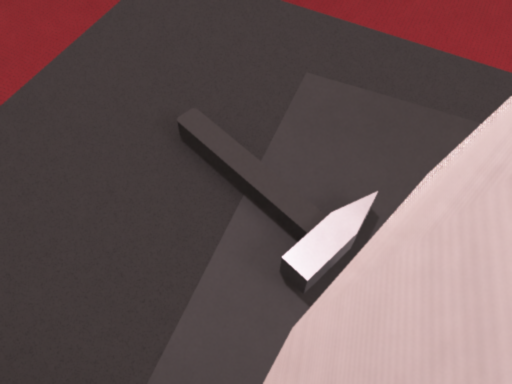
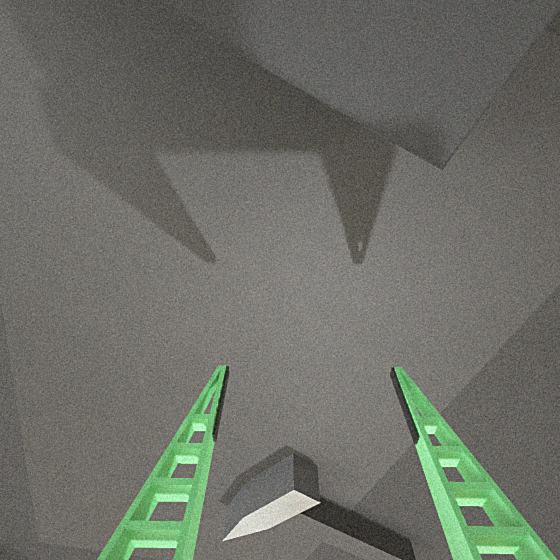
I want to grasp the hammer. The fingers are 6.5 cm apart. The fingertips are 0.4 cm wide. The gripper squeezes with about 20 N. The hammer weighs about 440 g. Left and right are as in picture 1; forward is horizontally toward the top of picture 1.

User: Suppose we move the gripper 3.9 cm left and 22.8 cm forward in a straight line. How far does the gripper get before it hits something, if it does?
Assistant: All the way
